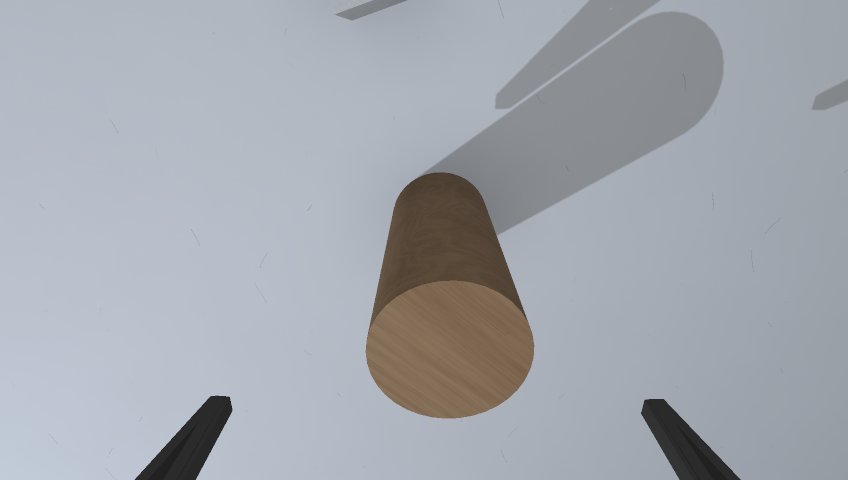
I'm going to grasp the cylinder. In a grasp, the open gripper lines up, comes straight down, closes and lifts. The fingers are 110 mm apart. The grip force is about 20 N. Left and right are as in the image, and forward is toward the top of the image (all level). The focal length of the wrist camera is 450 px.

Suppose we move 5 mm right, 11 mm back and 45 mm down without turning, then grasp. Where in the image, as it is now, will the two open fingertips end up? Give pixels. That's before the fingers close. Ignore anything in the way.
[299, 337] and [597, 339]

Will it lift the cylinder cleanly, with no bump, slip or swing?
No.
